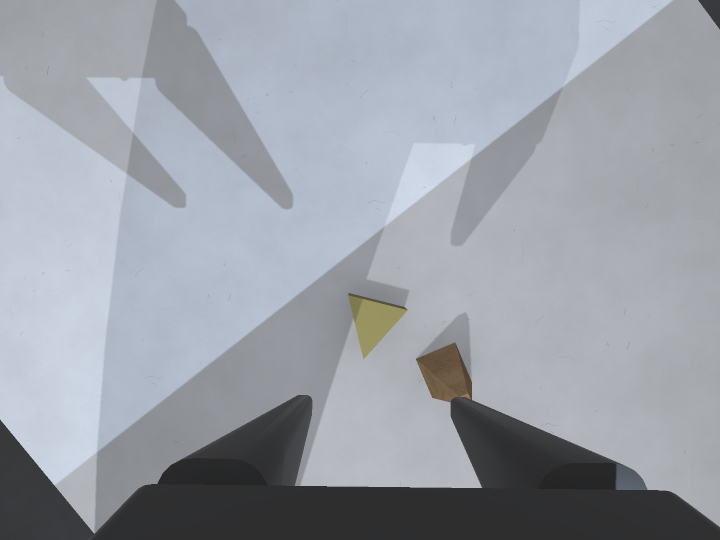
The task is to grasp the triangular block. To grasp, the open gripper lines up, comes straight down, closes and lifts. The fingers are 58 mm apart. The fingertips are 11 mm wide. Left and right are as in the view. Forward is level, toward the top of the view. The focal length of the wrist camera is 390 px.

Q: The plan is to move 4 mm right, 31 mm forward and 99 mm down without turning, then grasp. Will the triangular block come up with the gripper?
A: Yes.

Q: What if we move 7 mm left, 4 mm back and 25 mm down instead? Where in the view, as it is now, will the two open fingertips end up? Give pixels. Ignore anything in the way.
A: [303, 395] and [423, 396]

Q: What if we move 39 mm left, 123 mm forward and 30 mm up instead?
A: [181, 73] and [356, 75]

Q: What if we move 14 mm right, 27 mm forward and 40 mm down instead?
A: [347, 325] and [459, 327]
